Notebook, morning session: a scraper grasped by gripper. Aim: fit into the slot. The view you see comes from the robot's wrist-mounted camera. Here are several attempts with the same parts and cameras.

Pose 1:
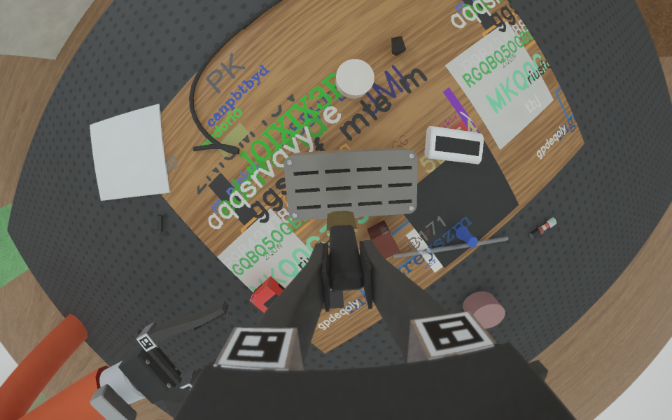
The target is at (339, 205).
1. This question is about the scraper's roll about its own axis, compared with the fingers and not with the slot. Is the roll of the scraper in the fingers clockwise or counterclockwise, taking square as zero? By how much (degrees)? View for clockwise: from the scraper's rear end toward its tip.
0.0°
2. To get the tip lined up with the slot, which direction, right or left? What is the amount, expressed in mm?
0.1 mm right
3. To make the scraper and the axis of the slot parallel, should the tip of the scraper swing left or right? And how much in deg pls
0.0°
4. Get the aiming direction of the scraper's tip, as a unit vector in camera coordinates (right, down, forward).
[-0.01, -0.29, 0.96]

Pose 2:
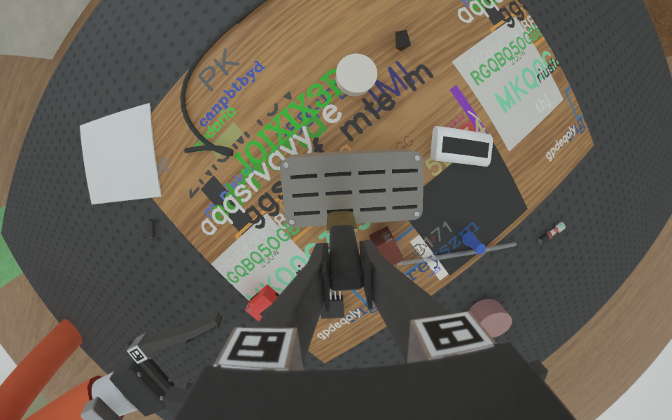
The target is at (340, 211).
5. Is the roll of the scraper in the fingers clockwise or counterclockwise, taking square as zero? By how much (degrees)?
0.0°
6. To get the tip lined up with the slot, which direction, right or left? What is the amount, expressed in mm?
0.0 mm
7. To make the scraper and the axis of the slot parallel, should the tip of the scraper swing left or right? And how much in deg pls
0.0°
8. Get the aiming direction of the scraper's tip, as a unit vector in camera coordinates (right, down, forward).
[-0.01, -0.28, 0.96]

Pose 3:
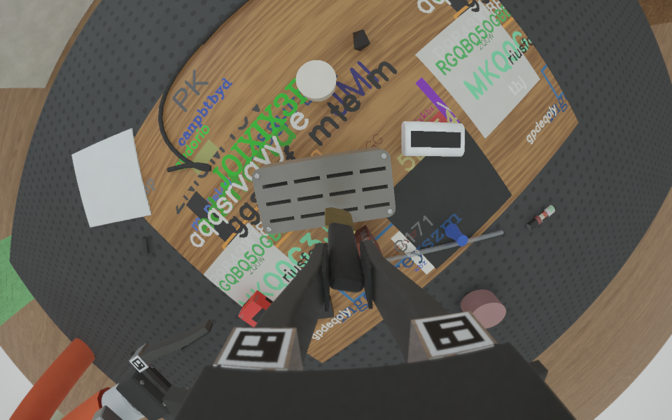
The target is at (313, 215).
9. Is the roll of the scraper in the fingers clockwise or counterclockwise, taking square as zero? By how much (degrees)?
15.7° clockwise
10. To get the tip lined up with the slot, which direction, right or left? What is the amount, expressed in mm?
20.6 mm left
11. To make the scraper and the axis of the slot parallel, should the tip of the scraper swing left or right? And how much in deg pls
1.4° right
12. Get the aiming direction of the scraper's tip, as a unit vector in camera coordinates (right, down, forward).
[-0.04, -0.31, 0.95]

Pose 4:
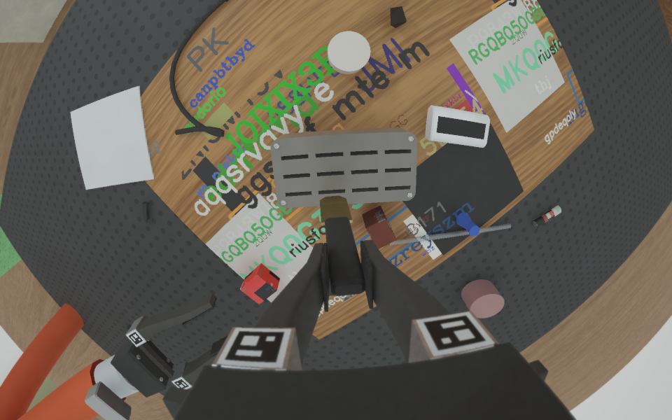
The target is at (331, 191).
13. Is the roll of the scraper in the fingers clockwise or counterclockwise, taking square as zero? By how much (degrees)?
0.1° clockwise
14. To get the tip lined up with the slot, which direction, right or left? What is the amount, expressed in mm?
0.4 mm left
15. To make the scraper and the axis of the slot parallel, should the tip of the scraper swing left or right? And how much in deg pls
3.4° right
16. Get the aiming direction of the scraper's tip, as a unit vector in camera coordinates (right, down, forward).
[-0.08, -0.42, 0.90]

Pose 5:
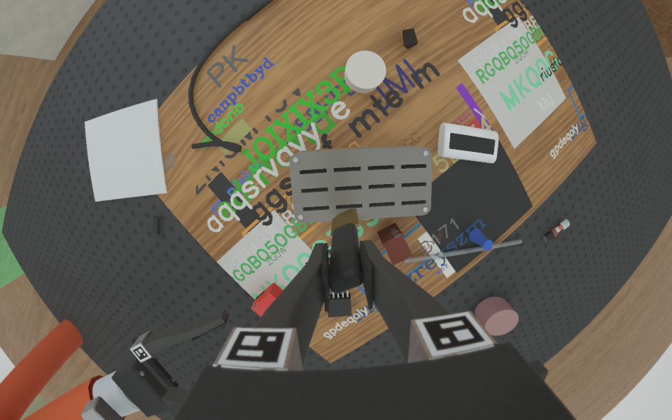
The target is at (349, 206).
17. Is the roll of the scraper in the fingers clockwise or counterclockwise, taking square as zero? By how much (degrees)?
22.6° counterclockwise
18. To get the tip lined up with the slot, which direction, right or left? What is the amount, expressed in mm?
4.9 mm right
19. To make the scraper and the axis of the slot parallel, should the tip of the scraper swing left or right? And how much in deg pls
2.2° left
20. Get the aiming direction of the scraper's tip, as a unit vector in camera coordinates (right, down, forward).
[0.02, -0.28, 0.96]

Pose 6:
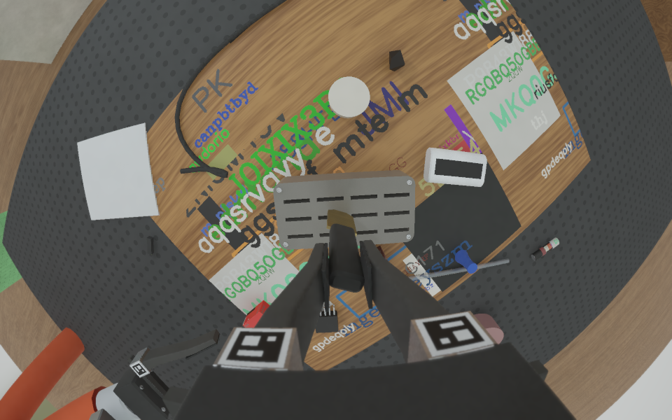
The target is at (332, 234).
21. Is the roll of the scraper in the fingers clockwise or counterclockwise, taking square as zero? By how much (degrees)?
20.3° clockwise
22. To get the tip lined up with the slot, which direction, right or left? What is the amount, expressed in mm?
7.4 mm left
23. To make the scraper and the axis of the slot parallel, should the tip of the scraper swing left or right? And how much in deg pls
0.0°
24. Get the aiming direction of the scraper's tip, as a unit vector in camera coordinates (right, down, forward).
[-0.01, -0.28, 0.96]

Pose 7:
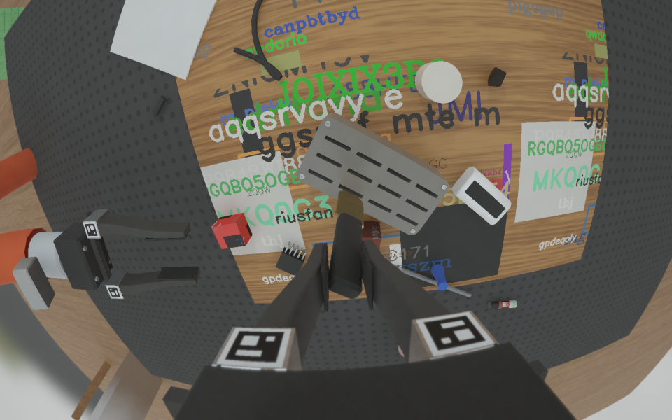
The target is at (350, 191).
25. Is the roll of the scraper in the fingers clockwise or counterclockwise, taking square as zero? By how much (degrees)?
29.8° clockwise
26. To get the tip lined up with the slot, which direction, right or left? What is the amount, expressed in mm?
0.4 mm left
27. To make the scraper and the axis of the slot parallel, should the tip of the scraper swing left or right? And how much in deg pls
0.1° right
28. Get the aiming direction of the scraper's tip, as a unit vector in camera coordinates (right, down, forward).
[0.08, -0.45, 0.89]

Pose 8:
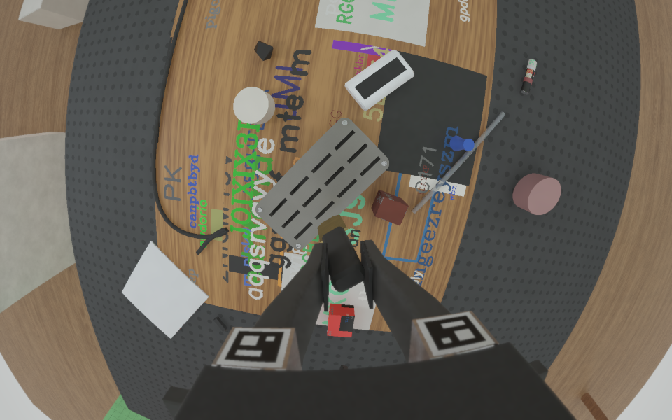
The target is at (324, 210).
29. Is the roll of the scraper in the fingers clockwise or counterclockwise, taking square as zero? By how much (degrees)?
26.0° counterclockwise
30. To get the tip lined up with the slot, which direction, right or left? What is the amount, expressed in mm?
4.5 mm left
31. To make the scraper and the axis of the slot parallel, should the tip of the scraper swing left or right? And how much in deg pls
6.3° right
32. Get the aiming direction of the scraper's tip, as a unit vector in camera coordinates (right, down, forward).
[-0.11, -0.21, 0.97]
